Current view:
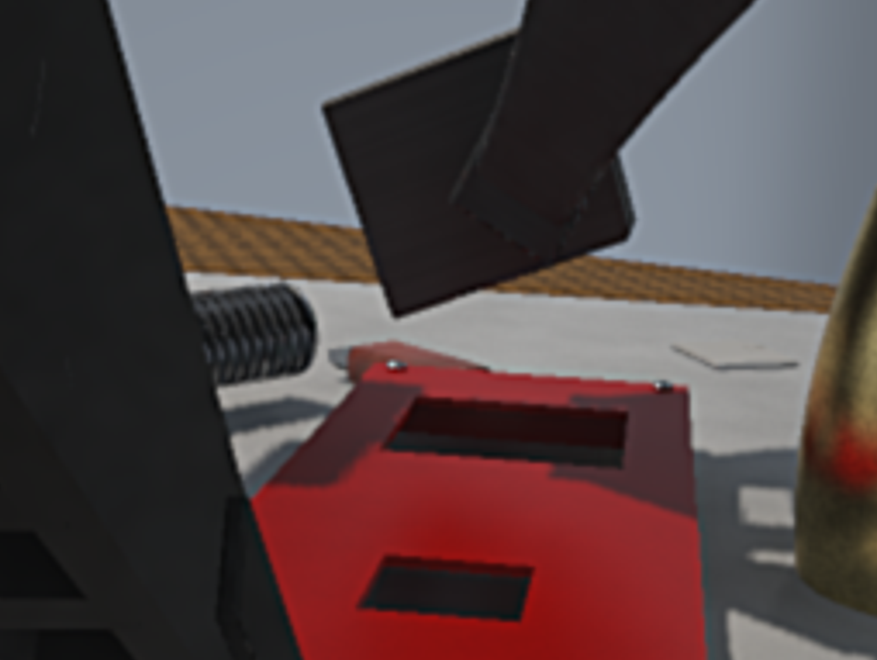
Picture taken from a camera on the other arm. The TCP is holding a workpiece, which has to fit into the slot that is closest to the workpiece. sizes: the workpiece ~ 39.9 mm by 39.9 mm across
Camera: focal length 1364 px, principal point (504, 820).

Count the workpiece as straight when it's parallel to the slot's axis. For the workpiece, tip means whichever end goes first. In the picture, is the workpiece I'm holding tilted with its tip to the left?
No
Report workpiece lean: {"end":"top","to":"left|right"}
{"end":"top","to":"left"}
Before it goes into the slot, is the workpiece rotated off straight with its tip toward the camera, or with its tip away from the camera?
It's rotated with its tip toward the camera.
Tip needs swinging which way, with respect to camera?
Away from the camera.
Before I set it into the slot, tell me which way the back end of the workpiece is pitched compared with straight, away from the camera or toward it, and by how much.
Away from the camera by 5°
